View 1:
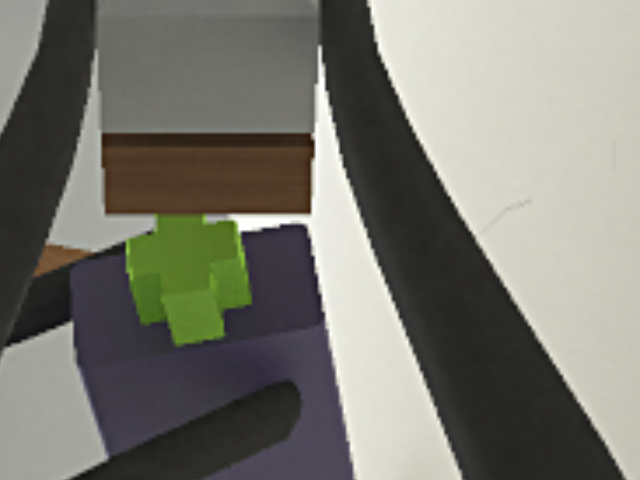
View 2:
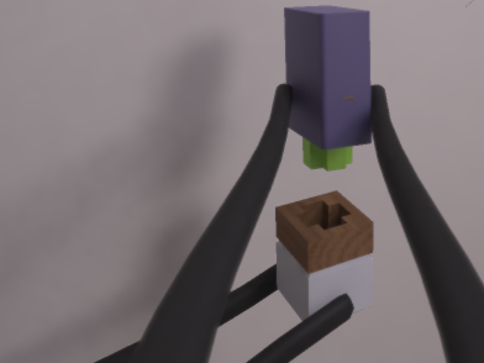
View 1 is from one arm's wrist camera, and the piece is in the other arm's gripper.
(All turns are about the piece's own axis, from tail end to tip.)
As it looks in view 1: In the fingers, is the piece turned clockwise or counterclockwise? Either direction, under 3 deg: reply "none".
Clockwise
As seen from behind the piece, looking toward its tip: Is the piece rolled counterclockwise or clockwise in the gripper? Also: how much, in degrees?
24 deg counterclockwise
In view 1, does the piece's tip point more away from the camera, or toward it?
Toward
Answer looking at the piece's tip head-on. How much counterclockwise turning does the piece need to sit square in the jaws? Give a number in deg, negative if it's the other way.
24
